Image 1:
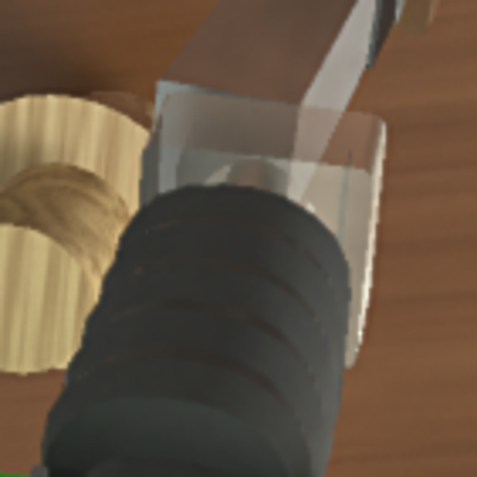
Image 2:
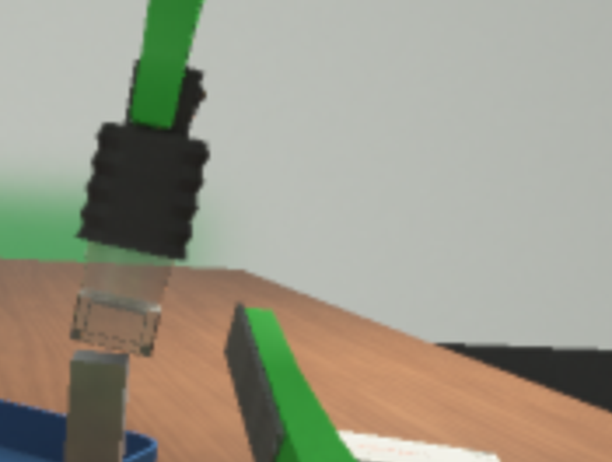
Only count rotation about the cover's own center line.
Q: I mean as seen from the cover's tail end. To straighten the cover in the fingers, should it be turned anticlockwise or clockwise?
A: clockwise
